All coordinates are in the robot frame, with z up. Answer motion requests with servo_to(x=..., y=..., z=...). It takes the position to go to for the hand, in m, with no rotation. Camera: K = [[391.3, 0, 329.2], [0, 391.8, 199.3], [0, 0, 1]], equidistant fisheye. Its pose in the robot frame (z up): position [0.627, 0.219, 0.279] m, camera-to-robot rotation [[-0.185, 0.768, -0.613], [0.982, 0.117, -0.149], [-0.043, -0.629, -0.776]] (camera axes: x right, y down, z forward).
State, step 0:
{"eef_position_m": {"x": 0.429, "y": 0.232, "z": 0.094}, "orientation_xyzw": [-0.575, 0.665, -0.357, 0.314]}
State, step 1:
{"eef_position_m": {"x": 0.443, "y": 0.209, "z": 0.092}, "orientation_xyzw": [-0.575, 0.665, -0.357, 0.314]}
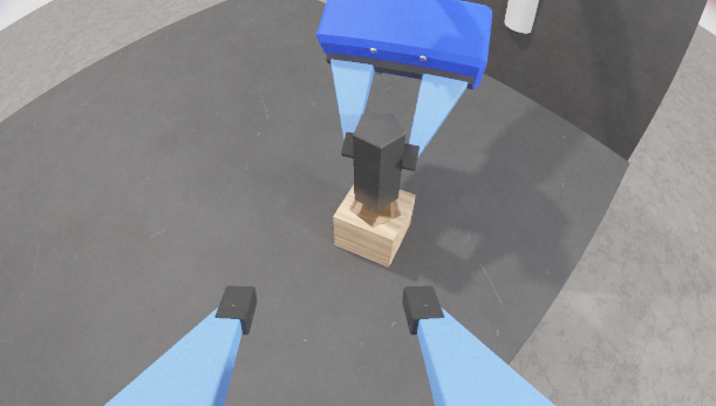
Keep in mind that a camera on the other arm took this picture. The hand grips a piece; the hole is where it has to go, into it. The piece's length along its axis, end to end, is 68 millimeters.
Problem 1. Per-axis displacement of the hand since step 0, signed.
{"x": 0.014, "y": -0.023, "z": -0.002}
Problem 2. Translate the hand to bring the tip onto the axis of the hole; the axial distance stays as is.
servo_to(x=0.446, y=0.210, z=0.092)
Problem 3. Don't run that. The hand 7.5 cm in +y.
servo_to(x=0.443, y=0.284, z=0.092)
